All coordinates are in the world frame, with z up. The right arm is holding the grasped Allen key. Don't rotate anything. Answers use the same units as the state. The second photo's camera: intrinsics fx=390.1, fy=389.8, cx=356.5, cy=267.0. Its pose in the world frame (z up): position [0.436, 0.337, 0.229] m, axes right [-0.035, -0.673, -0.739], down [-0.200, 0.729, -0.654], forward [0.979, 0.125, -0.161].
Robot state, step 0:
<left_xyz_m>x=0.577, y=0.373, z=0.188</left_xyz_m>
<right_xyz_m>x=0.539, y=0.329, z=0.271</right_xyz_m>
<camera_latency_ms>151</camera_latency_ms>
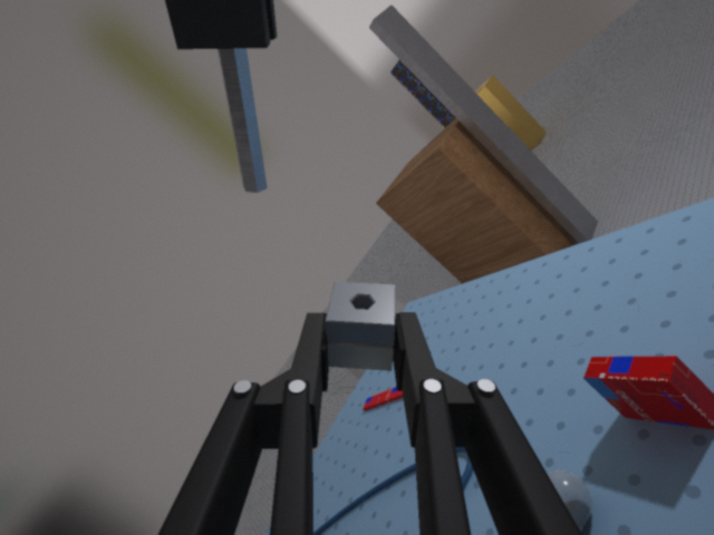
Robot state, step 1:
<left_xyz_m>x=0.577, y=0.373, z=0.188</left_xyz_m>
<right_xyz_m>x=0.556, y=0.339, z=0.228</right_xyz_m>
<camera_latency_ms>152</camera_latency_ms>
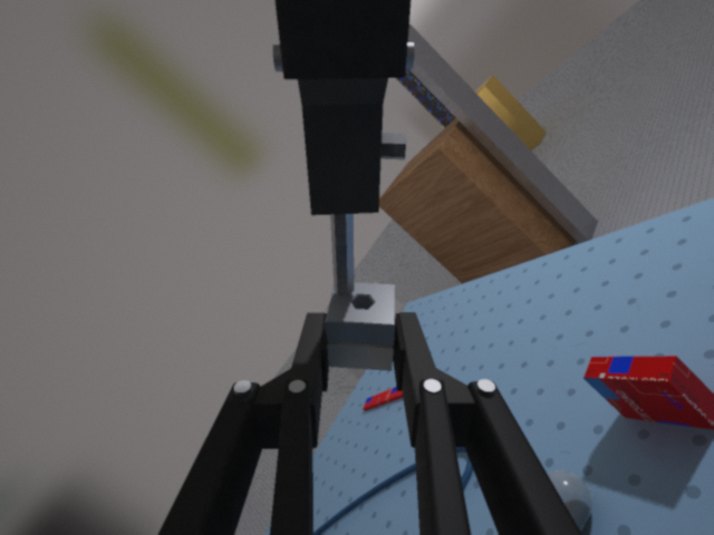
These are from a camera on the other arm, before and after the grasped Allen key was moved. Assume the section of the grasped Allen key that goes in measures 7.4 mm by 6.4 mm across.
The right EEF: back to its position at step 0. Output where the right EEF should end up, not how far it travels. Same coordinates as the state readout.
x=0.539, y=0.329, z=0.271
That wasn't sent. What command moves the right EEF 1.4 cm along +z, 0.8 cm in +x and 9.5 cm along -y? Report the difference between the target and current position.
x=0.008, y=-0.095, z=0.014
